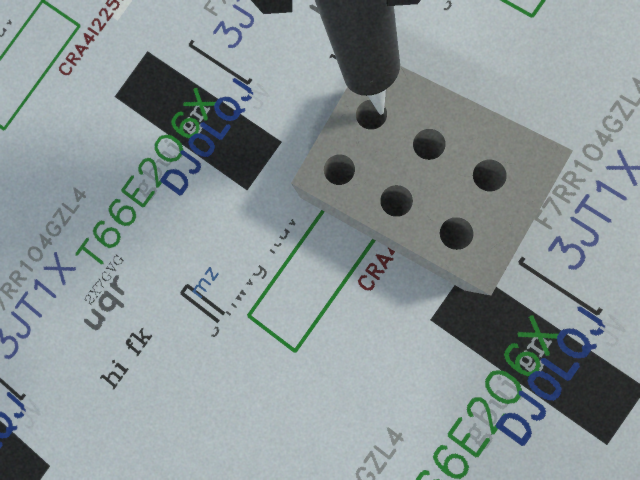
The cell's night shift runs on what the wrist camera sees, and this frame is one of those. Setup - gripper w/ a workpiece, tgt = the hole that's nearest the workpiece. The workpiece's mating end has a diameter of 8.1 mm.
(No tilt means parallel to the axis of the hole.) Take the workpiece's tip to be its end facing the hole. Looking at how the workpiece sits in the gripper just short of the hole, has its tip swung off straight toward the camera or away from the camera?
Its tip has swung 3° toward the camera.
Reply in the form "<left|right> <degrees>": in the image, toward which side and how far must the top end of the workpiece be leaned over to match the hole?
right 13
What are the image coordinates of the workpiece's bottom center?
(381, 111)
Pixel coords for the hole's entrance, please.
(371, 114)
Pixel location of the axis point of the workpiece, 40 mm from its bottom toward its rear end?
(357, 11)
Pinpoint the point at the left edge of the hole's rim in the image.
(356, 112)
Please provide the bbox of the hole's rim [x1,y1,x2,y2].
[355, 99, 387, 129]
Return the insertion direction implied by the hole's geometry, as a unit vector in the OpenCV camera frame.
[0.09, 0.08, 0.99]
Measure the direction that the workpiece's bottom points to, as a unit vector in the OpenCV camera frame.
[0.30, 0.17, 0.94]
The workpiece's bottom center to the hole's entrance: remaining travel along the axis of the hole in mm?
2.1 mm
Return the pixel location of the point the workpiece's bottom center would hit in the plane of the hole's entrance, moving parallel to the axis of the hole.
(380, 114)
